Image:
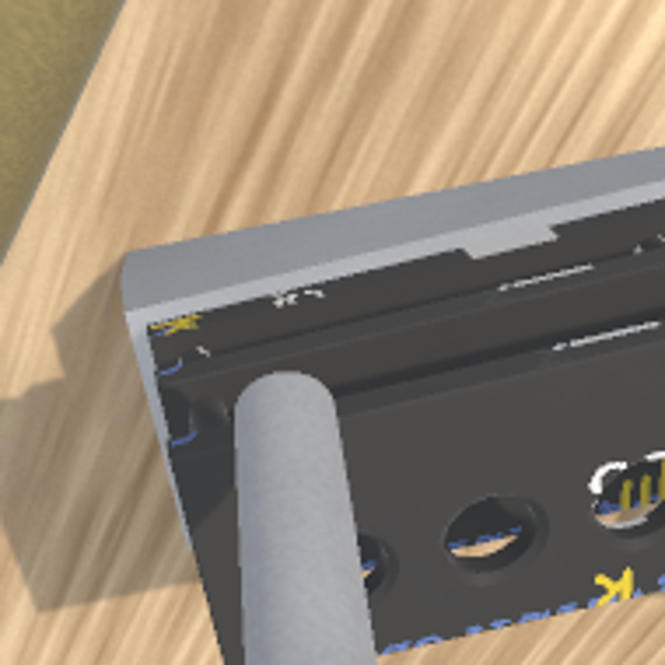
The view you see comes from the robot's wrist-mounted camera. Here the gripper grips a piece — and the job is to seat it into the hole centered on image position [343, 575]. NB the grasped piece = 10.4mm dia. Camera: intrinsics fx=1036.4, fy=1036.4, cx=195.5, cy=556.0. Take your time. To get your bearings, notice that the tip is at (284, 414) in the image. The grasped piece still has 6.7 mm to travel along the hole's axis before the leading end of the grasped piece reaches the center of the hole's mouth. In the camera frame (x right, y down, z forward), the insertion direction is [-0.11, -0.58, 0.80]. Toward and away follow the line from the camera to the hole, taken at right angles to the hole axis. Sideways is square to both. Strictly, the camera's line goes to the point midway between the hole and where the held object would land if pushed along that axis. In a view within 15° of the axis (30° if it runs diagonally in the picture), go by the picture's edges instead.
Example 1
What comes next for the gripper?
Tilt the piece's rear end 8° right and 5° towards the camera, pivoting on its tip. Move the piece 28 mm away from the camera. Then slide it straight in.
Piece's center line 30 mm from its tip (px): (306, 630)
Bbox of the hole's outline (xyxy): [297, 537, 389, 612]
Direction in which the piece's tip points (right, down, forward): [0.00, -0.69, 0.72]
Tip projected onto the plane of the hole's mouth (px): (273, 385)
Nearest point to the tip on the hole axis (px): (356, 609)
